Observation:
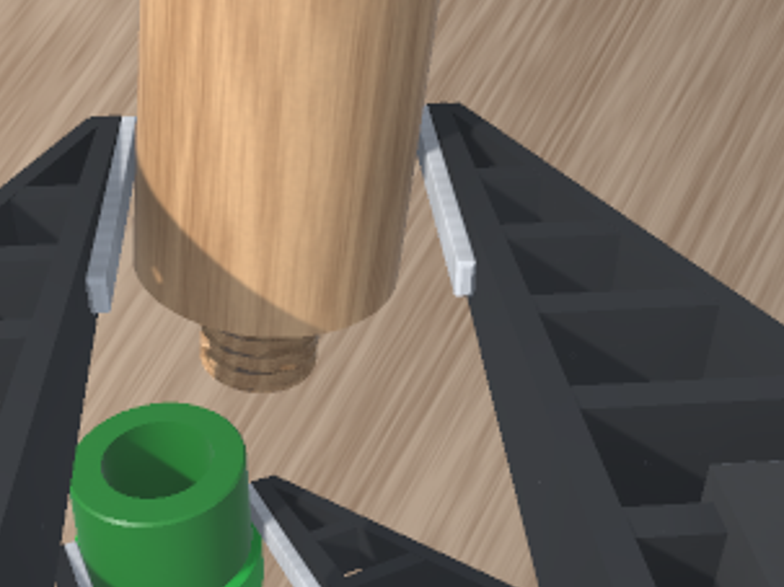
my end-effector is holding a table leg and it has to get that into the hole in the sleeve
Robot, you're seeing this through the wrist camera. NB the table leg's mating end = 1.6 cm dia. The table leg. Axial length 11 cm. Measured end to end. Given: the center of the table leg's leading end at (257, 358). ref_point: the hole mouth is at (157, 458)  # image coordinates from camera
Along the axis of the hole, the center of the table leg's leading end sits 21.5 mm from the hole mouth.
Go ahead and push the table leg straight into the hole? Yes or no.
No. Tilt the table leg's back end 7° left, pivoting on its tip. Move the table leg 15.2 mm left and 7.2 mm away from the camera. Then guide it straight in.
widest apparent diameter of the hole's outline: 114 px
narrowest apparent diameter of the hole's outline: 75 px
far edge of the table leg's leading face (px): (252, 326)
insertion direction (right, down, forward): [0.02, 0.88, 0.47]
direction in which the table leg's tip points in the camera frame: [-0.10, 0.87, 0.47]
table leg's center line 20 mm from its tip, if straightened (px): (250, 228)
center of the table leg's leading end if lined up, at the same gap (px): (142, 339)
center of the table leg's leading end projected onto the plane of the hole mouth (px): (265, 479)
